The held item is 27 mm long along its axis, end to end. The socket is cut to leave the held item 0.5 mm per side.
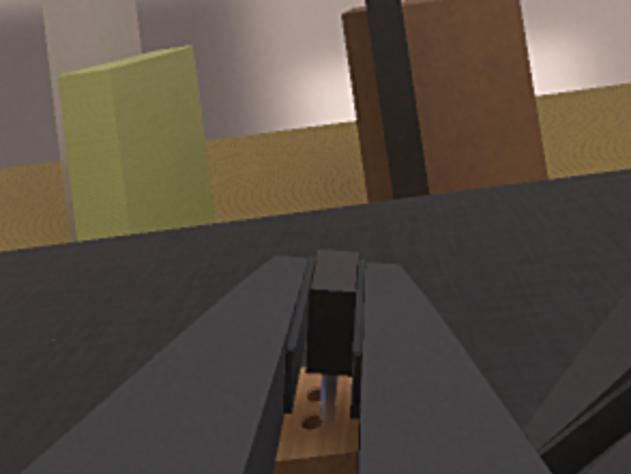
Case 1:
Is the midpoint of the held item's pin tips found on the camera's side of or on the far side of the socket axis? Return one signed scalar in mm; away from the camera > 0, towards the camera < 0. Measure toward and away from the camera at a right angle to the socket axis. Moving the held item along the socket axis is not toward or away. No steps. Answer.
-2.5
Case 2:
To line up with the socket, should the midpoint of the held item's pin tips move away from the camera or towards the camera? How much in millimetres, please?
away, 2.5 mm
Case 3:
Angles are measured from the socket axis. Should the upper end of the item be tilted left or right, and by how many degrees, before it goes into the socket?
Left, 11 degrees
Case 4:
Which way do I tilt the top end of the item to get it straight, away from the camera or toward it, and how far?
Away from the camera, 2 degrees
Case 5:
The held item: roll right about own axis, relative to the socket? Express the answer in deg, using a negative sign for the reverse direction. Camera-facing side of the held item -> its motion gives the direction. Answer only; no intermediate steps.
0
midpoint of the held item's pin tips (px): (329, 402)
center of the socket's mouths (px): (314, 406)
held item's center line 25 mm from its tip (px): (335, 277)
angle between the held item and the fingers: 90°
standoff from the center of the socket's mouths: 1.7 mm
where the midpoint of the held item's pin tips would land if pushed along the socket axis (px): (330, 410)
